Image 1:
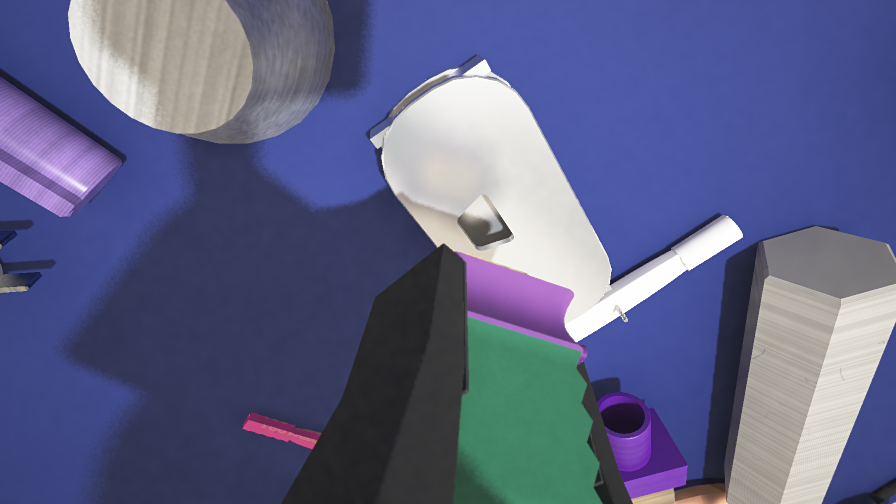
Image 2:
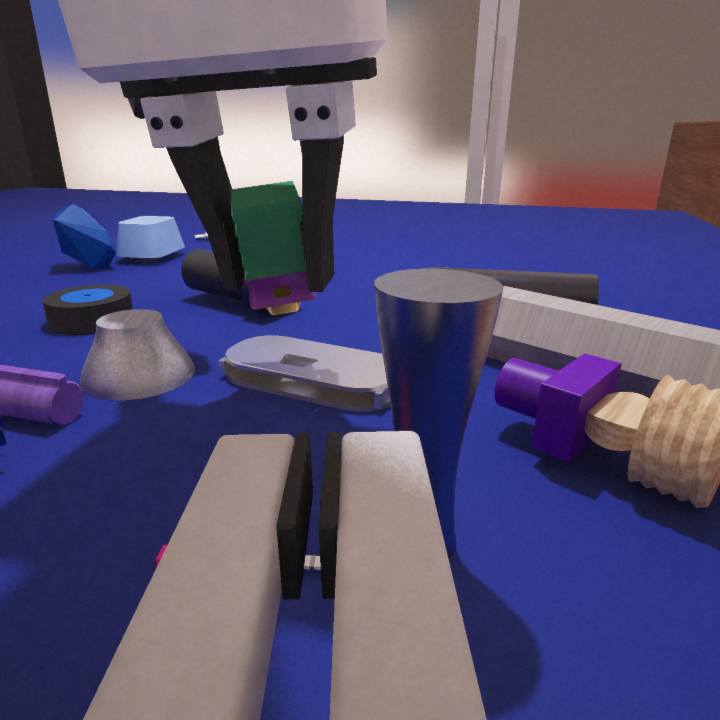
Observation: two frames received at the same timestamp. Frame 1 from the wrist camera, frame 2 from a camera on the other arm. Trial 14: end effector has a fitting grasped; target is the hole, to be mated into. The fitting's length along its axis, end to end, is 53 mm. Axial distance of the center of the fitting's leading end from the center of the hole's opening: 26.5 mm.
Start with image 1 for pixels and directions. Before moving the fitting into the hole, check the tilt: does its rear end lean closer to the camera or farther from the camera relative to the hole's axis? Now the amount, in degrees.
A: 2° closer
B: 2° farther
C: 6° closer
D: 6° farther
D

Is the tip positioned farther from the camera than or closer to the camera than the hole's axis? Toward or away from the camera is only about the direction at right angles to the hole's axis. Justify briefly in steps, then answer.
Image 1: tip at (488, 277), hole at (484, 226)
Image 2: tip at (284, 307), hole at (296, 360)
Let g be the gap along the axis, d the offset away from image 1's camera, and s the offset to the right in image 1
s ≈ -3.3 mm
In image 1 it looks 11.1 mm out along the axis: 0.53 g + 0.85 d + 0.02 s = 11.1
In image 2 it looks 24.4 mm out along the axis: 0.92 g - 0.28 d + 0.28 s = 24.4
Solving: g = 26.5 mm, d = -3.4 mm
So: Closer

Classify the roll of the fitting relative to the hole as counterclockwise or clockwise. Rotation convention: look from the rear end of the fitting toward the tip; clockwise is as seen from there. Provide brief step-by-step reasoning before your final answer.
Across its tip, its midline runs from (455, 266) to (520, 288)
Matched to the hole, that would run from (470, 254) to (505, 298)
So it's rolled about 37° counterclockwise
So: Counterclockwise

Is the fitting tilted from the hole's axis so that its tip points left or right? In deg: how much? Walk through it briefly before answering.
Tip at (488, 277)
30 mm back along its center line: (486, 398)
If it were straight, that would be at (522, 378)
The difference has a component of 42.1 px left
At about 5.65 px/mm, that's 42.1 / 5.65 = 7.5 mm
Its rear end leans asin(7.5 / 30) = 14° that way, so its tip points right
So: 14° right

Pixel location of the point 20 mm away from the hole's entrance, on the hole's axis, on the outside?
(499, 267)

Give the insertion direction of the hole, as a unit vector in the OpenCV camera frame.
[-0.12, -0.54, 0.83]

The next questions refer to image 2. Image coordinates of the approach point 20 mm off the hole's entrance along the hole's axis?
(295, 320)

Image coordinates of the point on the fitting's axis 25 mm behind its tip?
(275, 257)

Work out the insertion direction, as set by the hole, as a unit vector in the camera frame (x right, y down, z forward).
[-0.01, 0.92, 0.39]

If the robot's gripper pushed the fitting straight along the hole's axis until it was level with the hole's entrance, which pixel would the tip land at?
(286, 361)

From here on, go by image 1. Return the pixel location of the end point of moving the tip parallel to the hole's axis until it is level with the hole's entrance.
(469, 221)
